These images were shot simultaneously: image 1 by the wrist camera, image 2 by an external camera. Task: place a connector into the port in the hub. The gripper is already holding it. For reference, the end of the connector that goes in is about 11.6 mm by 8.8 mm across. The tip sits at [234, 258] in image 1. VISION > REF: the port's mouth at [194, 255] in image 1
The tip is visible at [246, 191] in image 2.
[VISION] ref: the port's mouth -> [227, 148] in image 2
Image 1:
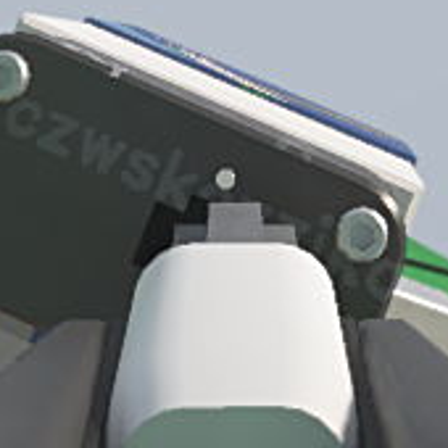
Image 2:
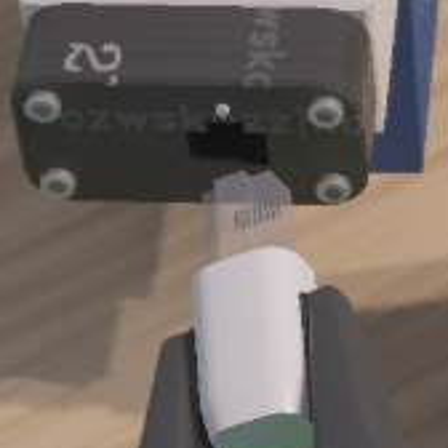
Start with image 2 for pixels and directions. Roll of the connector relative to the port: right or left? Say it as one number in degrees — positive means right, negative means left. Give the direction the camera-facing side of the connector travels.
-22

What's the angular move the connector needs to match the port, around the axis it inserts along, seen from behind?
22 degrees clockwise
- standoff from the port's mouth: 11.9 mm

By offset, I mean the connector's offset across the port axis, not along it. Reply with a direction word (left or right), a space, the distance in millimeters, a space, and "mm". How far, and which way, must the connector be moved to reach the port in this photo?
left 3.8 mm

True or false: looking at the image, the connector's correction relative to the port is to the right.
False
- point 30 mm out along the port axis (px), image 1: [148, 310]

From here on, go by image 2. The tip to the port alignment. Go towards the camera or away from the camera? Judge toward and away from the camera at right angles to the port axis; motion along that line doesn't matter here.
away

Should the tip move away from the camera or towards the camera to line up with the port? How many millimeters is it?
away, 4.3 mm
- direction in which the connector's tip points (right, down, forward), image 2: [-0.12, -0.81, 0.57]
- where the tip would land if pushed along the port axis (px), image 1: [245, 241]
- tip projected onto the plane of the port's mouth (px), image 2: [255, 133]
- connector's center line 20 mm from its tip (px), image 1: [233, 347]
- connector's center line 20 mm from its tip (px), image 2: [255, 305]

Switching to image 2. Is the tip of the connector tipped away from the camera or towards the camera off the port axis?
towards
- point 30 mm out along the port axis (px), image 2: [204, 298]

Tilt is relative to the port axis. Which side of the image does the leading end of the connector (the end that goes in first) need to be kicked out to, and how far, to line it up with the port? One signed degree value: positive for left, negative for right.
-11°

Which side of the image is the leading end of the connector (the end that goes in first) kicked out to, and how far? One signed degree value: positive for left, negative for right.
11°
